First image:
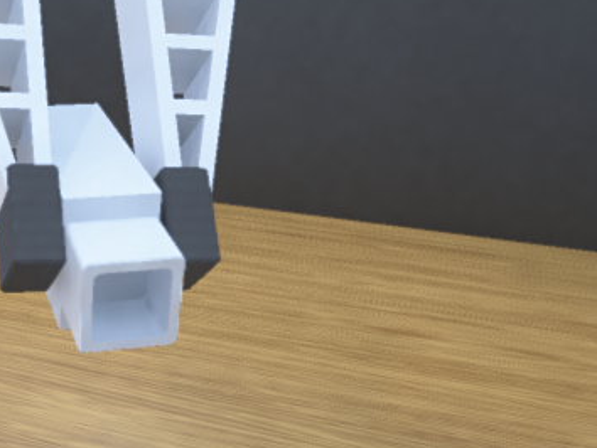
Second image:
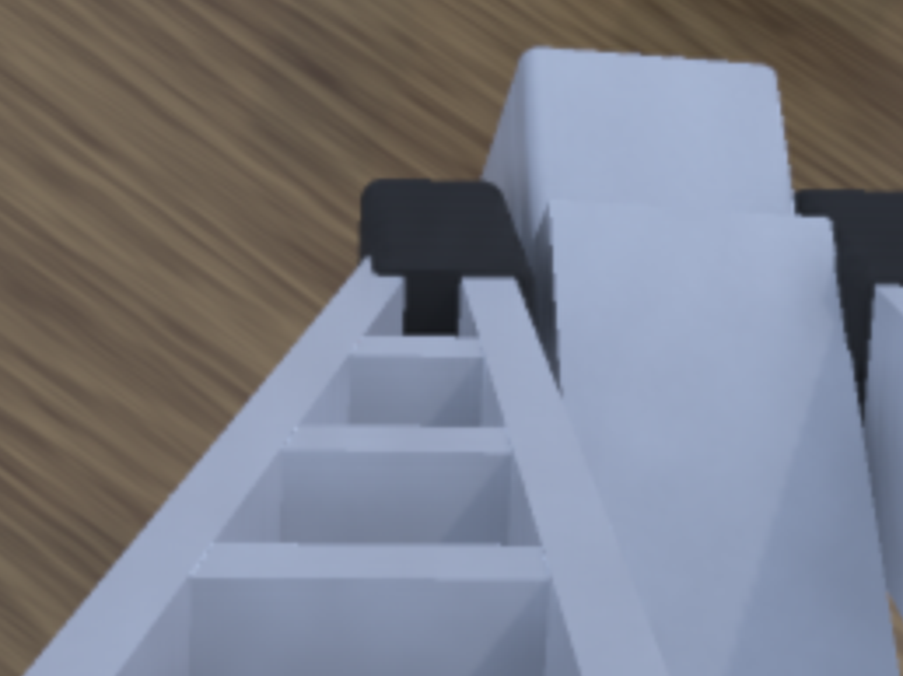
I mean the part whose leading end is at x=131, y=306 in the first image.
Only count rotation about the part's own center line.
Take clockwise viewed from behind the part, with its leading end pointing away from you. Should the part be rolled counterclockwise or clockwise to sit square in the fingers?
Counterclockwise

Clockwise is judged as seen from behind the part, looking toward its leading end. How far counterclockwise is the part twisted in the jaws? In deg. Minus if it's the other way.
-5

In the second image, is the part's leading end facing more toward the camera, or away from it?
Away

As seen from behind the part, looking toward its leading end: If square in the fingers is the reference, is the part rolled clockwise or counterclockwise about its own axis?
Clockwise

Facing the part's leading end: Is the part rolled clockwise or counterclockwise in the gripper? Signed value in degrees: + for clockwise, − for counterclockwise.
-5
